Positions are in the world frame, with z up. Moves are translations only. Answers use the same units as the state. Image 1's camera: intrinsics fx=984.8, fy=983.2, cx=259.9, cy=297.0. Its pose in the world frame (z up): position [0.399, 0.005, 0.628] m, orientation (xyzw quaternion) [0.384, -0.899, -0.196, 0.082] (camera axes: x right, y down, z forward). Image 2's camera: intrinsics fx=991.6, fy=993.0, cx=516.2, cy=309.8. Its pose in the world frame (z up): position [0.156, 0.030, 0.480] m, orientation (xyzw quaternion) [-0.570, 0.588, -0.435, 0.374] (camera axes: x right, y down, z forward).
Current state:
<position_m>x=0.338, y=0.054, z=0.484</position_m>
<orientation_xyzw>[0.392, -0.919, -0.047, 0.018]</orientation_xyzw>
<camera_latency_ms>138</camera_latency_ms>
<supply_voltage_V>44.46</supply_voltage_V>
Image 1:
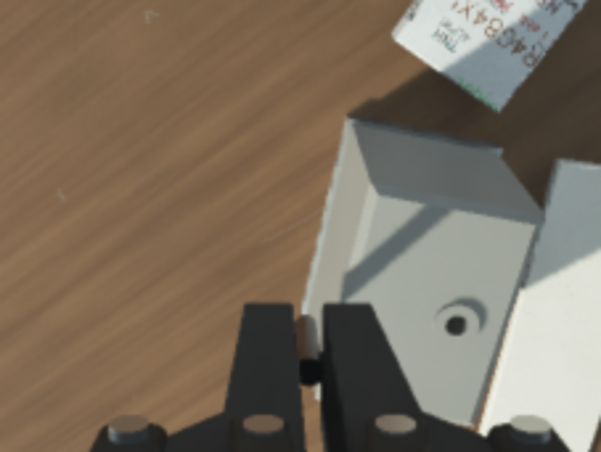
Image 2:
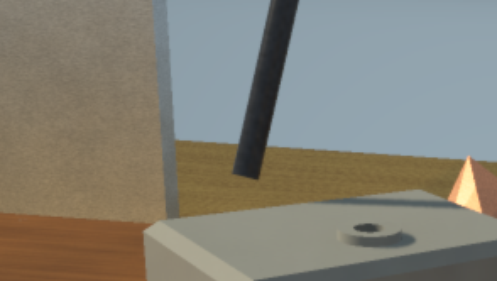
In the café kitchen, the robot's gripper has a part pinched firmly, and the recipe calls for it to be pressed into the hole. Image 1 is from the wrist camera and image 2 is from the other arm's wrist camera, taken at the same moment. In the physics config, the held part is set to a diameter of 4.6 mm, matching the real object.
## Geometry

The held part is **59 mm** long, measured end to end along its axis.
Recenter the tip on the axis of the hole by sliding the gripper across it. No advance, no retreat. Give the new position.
x=0.315, y=0.031, z=0.484
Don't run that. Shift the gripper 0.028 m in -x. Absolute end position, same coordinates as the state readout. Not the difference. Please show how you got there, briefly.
Now at x=0.338, y=0.054, z=0.484
Move by x=-0.028, y=0.000, z=0.000
x: 0.338 - 0.028 = 0.310
y: 0.054 + 0.000 = 0.054
z: 0.484 + 0.000 = 0.484
Answer: x=0.310, y=0.054, z=0.484
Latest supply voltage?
44.46 V
